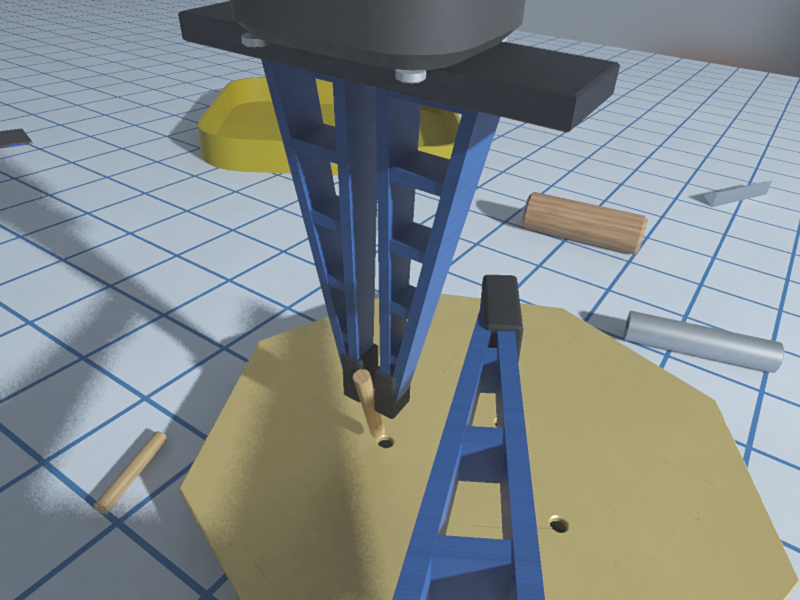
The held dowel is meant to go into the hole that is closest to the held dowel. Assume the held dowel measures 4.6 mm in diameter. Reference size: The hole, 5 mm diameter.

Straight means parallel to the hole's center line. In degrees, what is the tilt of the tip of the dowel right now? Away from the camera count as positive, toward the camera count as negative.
+15.6°
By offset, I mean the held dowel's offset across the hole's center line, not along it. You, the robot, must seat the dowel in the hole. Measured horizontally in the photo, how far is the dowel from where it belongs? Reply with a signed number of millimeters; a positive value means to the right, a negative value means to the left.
-2.7 mm
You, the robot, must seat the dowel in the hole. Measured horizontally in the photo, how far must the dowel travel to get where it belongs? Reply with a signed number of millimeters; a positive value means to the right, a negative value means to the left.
+2.7 mm
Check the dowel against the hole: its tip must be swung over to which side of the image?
Left
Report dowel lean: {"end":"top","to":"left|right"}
{"end":"top","to":"left"}
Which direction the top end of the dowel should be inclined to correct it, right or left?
It should be inclined to the right.
